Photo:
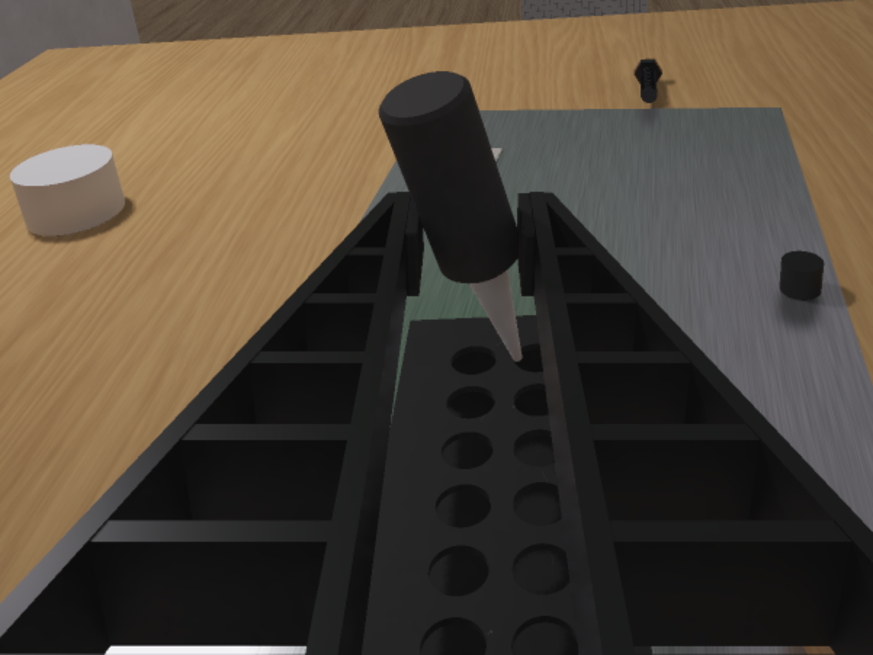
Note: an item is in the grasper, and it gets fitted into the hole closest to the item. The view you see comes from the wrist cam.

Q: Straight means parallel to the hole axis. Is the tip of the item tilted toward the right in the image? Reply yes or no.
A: yes

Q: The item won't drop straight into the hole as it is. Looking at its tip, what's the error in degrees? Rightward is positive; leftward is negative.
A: +11°

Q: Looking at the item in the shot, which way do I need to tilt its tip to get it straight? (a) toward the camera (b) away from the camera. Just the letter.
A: a

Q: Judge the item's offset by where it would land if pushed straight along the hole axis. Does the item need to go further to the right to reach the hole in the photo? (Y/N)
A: Y

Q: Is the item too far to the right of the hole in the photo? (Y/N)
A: N

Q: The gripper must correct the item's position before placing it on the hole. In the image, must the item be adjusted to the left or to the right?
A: To the right

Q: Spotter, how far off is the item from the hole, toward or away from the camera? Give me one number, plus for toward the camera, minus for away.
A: -3 mm
